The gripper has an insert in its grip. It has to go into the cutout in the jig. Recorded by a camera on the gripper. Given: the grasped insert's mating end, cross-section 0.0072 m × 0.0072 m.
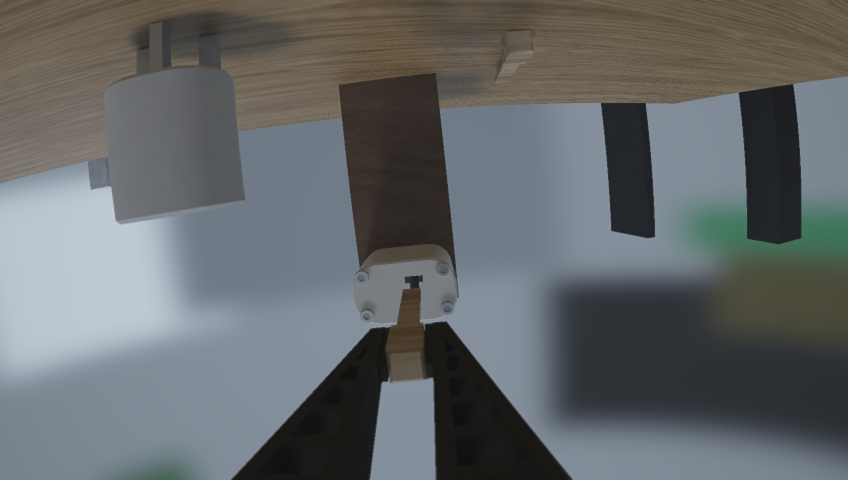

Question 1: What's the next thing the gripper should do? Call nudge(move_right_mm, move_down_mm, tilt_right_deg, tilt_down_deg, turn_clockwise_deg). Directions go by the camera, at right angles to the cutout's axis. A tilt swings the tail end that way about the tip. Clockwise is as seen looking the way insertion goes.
nudge(0.2, 0.3, 0, 0, 0)
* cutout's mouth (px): (414, 284)
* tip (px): (412, 296)
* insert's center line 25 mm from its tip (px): (410, 315)
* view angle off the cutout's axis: 14°
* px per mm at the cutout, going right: 2.2
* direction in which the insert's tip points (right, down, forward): [0.00, -0.15, 0.99]
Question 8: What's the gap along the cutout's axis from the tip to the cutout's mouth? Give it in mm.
Unclear from nearly end-on: roughly 6 to 28 mm. A side view would settle it.
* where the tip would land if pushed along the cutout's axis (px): (414, 284)
